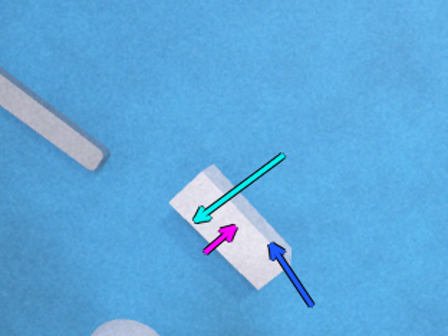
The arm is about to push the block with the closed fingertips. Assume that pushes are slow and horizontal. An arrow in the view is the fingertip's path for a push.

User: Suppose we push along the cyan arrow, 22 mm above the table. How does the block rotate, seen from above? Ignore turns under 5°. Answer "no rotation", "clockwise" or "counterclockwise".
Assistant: counterclockwise
